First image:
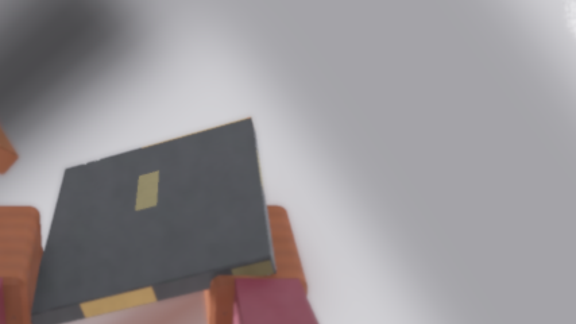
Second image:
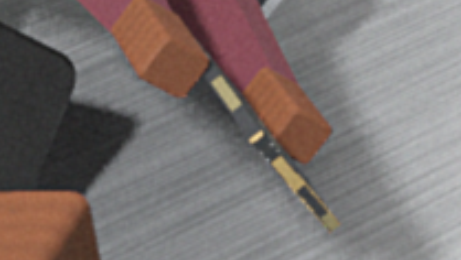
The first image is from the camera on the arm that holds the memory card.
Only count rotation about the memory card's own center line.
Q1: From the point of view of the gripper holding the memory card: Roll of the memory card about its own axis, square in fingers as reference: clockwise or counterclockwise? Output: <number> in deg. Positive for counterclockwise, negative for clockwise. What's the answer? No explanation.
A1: 18
